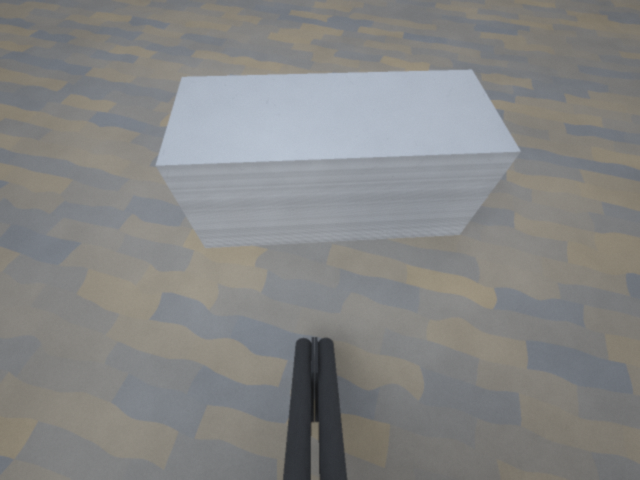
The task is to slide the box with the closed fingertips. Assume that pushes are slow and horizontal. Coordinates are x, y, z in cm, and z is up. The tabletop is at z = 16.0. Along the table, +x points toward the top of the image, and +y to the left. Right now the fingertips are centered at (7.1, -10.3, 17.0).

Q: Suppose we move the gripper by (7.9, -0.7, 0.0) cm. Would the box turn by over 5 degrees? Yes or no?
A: No

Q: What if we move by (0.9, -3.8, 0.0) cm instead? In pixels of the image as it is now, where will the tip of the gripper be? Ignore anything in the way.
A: (408, 336)
